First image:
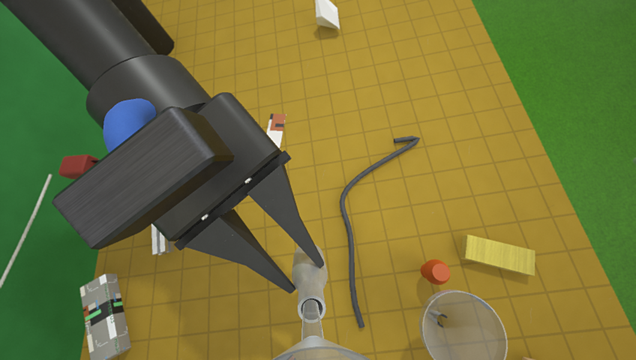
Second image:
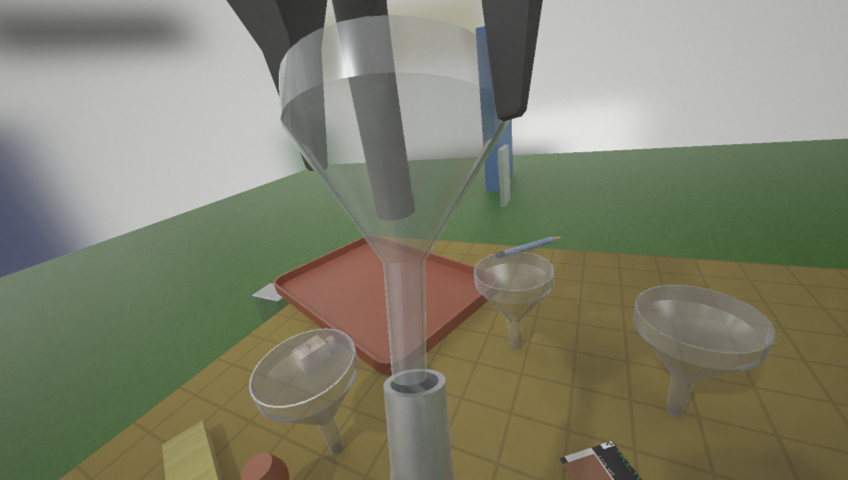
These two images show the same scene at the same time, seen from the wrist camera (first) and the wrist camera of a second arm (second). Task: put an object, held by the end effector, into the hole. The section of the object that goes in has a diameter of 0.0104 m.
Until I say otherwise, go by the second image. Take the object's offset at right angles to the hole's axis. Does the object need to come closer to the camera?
No.

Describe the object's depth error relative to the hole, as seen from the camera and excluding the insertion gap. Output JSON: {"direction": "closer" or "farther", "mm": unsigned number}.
{"direction": "closer", "mm": 2.4}

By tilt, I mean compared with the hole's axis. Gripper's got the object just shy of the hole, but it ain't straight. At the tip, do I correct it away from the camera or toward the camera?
Away

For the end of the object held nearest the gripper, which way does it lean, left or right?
right

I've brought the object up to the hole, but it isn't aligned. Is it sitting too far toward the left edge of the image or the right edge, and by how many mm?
The left edge, 1.2 mm

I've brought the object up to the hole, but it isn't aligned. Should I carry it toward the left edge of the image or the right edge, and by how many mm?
The right edge, 1.2 mm
